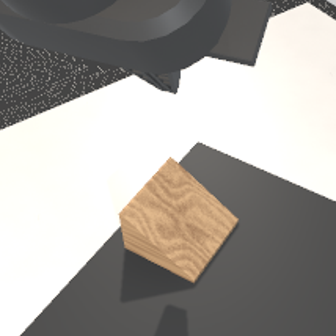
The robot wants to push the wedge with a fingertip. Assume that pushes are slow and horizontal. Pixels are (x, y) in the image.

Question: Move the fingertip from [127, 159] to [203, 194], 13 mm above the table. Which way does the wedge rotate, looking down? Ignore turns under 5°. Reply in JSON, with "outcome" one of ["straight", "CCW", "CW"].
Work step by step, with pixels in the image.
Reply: In the image, it goes mostly right.
The center of mass is at [172, 218].
The push's line passes above the center of mass.
Pushing right, above the center of mass, turns it clockwise.
Answer: {"outcome": "CW"}
